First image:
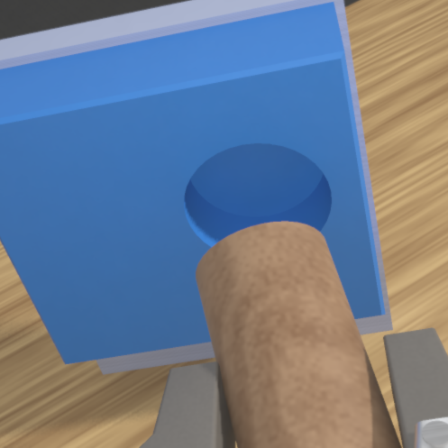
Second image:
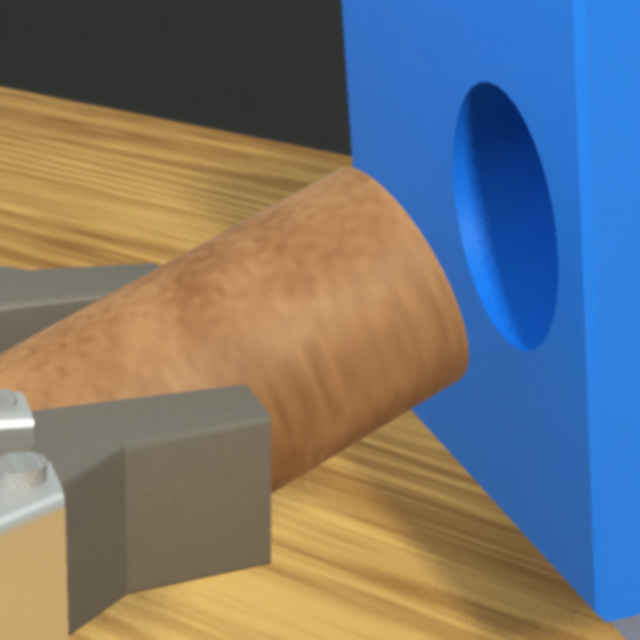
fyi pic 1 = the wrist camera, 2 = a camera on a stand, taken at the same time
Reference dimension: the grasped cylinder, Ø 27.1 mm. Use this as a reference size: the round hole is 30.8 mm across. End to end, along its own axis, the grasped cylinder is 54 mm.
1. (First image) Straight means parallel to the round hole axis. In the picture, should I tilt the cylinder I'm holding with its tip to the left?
No
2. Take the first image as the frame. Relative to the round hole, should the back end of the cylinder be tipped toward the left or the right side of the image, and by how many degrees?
Toward the left side, 12 degrees
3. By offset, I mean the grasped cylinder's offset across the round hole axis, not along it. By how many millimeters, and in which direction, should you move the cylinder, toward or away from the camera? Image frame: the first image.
4.9 mm toward the camera
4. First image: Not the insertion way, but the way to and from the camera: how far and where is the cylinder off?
4.9 mm too far from the camera
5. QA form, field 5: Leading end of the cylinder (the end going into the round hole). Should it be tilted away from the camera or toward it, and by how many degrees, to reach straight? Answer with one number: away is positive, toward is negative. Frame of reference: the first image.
14°
